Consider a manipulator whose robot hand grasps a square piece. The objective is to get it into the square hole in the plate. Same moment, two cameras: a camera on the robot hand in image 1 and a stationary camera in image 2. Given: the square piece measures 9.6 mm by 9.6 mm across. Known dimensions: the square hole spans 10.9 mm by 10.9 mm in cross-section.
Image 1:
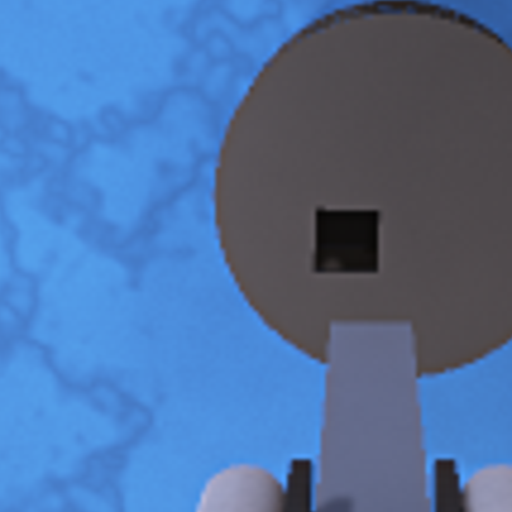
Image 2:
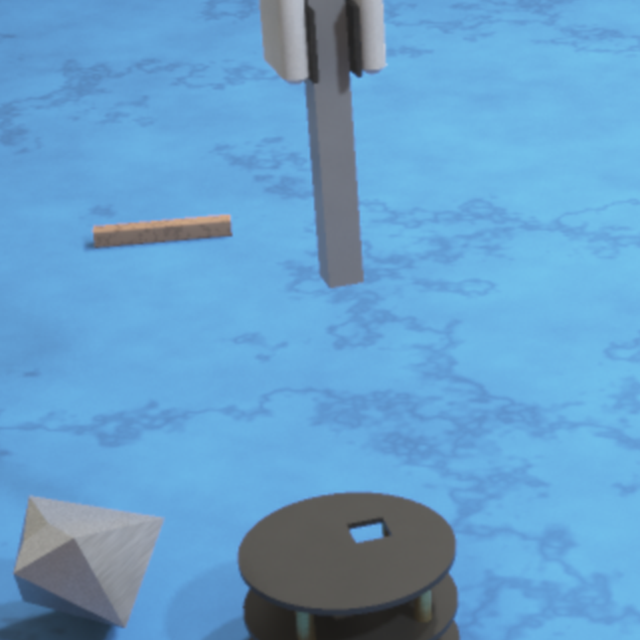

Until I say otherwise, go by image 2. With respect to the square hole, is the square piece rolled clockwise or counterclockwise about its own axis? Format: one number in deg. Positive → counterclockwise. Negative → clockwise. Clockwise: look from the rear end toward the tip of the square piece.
2

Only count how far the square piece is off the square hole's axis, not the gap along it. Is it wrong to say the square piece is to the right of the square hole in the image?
Yes

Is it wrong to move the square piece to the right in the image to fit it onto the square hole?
No

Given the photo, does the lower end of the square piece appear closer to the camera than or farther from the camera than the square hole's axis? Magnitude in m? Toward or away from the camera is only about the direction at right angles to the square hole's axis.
Closer, 0.0045 m

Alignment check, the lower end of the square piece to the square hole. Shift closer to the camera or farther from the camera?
Farther

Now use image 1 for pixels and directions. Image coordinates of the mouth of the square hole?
(346, 241)

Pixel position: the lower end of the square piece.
(371, 362)

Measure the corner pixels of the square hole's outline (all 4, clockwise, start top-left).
(315, 209), (379, 211), (377, 273), (314, 271)

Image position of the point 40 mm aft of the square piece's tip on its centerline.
(372, 491)

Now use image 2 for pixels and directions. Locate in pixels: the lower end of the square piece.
(341, 279)

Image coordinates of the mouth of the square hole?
(369, 529)

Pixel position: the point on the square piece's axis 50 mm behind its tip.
(328, 100)

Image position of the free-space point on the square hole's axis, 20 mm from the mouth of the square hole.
(365, 470)

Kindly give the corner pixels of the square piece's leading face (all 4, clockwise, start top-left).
(319, 275), (353, 269), (364, 282), (329, 288)

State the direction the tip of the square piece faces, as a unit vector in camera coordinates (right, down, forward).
[0.02, 0.89, 0.45]

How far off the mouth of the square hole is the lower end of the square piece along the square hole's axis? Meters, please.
0.0822 m

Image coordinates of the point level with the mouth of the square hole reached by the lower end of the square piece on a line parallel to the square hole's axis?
(359, 538)

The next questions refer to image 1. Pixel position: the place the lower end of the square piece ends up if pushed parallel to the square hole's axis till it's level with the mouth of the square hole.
(371, 221)

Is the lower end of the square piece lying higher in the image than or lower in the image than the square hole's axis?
Higher

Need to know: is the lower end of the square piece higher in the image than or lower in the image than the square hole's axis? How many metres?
Higher, 0.0035 m
